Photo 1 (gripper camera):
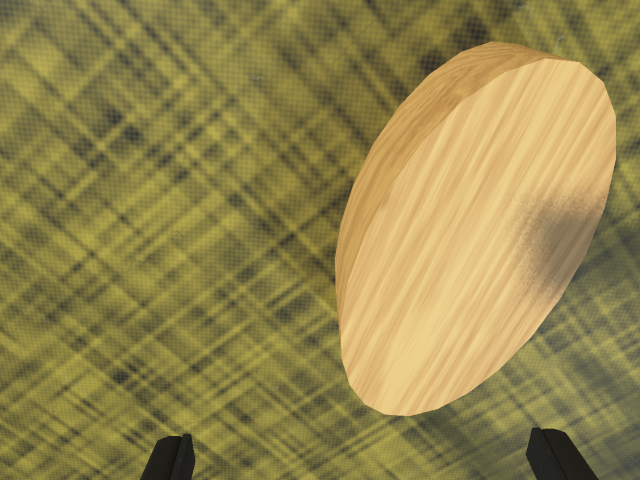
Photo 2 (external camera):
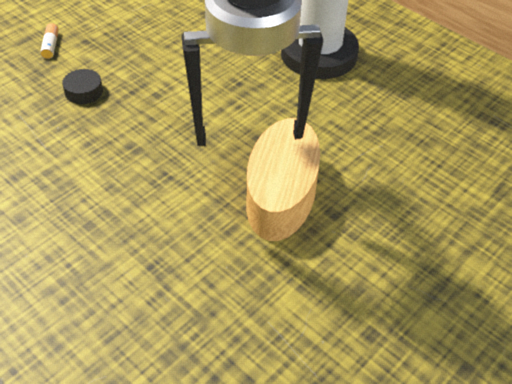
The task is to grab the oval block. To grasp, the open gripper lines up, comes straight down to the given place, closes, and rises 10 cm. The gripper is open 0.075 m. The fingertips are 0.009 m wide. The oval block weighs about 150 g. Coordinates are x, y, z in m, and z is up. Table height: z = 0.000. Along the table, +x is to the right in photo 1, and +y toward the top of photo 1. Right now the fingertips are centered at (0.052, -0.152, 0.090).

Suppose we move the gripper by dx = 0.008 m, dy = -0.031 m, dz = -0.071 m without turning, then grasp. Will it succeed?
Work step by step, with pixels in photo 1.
Open fingertips: (261, 353) and (461, 350)
Their height above the table: 0.019 m
Way in: clear.
The fingers overlap it by 0.023 m from their tips.
They meet a corner or a slope.
That's too steep for friction to hold.
Answer: No
